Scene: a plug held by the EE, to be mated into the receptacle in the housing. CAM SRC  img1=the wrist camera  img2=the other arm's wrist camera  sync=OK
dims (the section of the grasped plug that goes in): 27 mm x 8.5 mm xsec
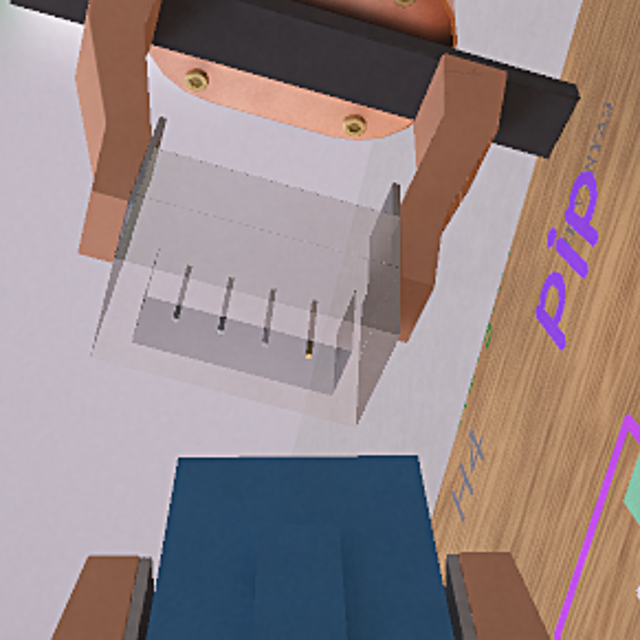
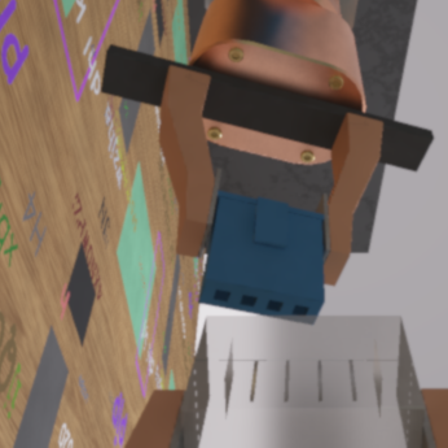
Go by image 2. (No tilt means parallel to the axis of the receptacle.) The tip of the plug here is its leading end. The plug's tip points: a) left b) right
b
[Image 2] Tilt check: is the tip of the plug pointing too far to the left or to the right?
right
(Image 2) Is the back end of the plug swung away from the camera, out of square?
No
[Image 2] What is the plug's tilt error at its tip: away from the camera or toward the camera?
The tip is off by 17° away from the camera.
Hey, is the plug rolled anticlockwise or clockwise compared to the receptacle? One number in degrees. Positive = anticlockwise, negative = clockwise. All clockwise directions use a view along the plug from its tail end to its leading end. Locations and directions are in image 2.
17
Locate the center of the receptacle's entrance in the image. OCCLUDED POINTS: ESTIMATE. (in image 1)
(240, 347)
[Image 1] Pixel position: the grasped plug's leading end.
(298, 486)
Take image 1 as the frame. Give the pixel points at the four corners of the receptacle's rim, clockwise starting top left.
(144, 295), (352, 351), (332, 396), (131, 342)
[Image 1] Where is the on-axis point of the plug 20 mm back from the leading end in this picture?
(299, 621)
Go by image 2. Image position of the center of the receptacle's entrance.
(303, 356)
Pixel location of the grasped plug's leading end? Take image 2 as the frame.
(261, 303)
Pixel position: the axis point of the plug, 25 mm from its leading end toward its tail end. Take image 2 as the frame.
(266, 226)
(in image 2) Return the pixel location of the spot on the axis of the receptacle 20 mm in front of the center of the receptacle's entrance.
(303, 298)
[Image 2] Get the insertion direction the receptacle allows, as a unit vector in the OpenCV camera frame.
[0.02, 0.30, -0.95]
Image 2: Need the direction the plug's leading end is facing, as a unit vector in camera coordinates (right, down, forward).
[0.03, 0.56, -0.83]
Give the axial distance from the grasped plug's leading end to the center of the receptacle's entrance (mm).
18.4 mm
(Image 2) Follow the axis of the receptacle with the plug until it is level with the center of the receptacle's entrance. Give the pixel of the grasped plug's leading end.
(254, 357)
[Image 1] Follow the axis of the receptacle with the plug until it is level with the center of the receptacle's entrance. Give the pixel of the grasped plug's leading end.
(310, 366)
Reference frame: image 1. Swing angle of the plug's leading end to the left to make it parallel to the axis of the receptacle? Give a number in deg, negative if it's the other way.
-3
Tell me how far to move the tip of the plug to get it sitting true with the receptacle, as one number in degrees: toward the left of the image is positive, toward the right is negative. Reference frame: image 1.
-3°
